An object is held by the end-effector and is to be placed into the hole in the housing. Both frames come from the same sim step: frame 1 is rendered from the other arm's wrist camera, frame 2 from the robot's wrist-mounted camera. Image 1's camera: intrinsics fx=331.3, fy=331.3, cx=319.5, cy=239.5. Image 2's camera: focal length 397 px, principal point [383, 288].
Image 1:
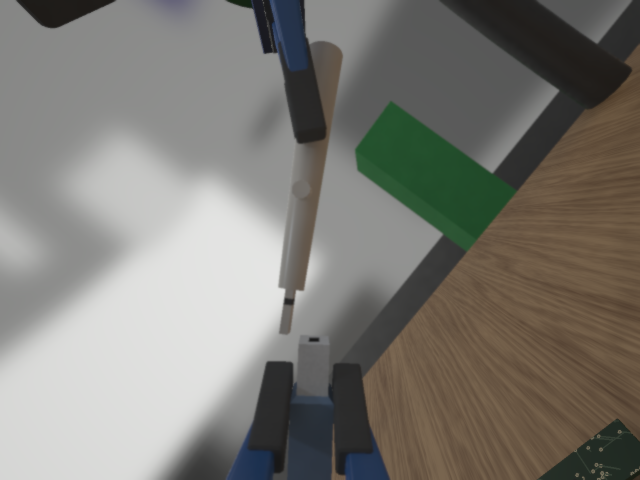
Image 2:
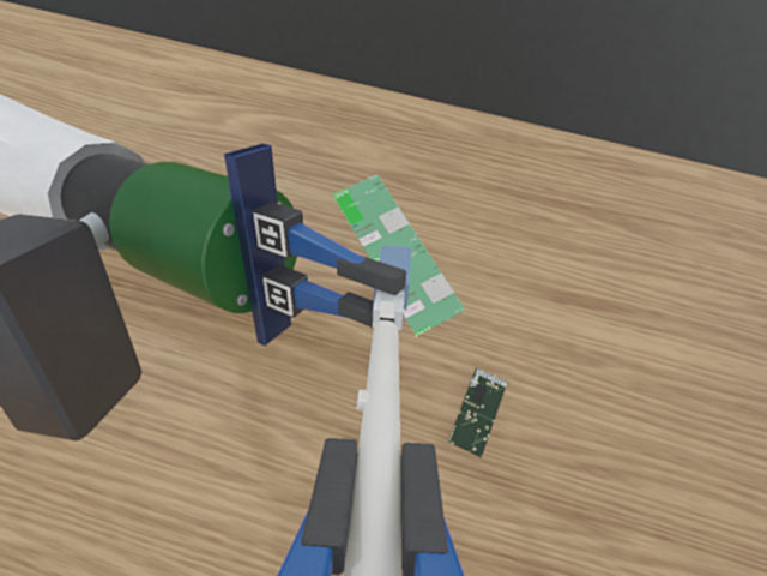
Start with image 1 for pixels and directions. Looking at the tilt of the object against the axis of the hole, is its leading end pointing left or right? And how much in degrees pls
Left, 6°

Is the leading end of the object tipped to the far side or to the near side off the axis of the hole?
Near side

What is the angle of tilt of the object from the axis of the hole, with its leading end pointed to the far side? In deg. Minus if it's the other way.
-3

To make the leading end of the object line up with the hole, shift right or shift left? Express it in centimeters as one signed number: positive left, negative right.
-0.82

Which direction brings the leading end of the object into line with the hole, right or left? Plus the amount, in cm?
Right, 0.82 cm
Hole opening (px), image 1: [314, 339]
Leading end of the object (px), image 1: [284, 333]
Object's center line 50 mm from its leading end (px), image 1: [309, 160]
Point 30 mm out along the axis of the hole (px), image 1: [317, 231]
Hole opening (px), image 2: [387, 320]
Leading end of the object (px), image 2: [387, 304]
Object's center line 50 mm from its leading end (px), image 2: [380, 440]
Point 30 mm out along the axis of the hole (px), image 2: [379, 383]
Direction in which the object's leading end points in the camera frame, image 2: [0.04, -0.63, 0.77]
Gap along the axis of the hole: 0.16 cm
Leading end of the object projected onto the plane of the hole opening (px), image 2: [387, 301]
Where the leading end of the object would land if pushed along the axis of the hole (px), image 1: [284, 339]

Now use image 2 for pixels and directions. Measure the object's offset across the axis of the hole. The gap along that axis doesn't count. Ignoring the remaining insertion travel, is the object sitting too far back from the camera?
No.
